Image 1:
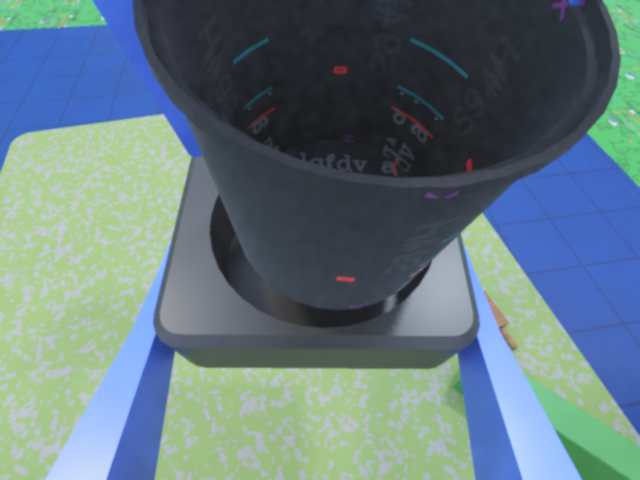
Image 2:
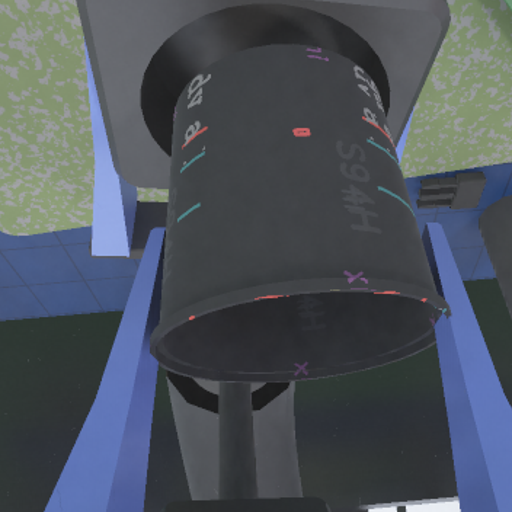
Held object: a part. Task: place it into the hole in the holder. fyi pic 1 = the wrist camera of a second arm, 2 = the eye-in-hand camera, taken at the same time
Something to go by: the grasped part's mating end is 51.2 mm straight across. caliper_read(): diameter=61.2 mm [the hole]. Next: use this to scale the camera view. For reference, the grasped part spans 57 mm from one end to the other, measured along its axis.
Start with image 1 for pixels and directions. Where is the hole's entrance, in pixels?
[323, 217]
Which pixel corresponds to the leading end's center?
[335, 214]
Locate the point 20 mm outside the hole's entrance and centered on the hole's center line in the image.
[325, 167]
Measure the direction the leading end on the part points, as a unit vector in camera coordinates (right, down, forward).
[-0.06, 0.44, 0.90]
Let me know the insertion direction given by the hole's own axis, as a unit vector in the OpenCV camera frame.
[-0.01, 0.50, 0.86]
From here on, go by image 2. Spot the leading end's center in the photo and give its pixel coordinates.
[278, 125]
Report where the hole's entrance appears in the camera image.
[267, 114]
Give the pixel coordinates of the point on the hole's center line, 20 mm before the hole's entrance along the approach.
[269, 177]
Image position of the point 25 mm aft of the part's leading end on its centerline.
[288, 211]
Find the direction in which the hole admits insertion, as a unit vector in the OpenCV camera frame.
[-0.05, -0.86, 0.51]
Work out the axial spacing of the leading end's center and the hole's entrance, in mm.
2.5 mm
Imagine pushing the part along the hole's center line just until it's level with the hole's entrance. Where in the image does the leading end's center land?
[278, 117]
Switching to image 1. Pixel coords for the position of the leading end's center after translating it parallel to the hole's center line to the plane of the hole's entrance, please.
[334, 220]
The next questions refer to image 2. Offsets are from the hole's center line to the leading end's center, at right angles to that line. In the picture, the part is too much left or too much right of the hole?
Too much right
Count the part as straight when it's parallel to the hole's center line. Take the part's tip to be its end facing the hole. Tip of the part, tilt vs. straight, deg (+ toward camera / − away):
5°
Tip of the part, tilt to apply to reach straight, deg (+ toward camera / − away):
-5°
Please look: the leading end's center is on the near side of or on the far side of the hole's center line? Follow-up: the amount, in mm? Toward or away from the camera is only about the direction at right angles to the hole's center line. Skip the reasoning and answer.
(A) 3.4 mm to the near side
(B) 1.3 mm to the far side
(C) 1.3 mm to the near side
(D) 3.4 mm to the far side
B
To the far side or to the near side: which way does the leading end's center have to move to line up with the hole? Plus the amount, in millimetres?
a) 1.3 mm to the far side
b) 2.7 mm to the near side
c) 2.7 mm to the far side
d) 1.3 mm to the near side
d
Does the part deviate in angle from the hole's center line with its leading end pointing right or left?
Left
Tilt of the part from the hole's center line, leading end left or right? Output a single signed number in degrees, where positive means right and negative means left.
-3
